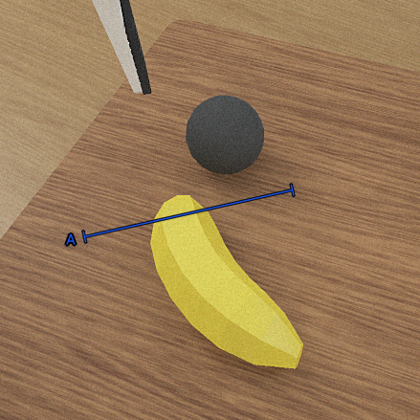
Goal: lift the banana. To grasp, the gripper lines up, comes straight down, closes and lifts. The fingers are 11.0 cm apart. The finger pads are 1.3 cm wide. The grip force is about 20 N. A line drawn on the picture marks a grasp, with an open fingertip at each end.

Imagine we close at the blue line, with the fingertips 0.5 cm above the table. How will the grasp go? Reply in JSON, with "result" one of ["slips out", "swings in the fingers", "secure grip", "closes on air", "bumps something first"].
{"result": "secure grip"}
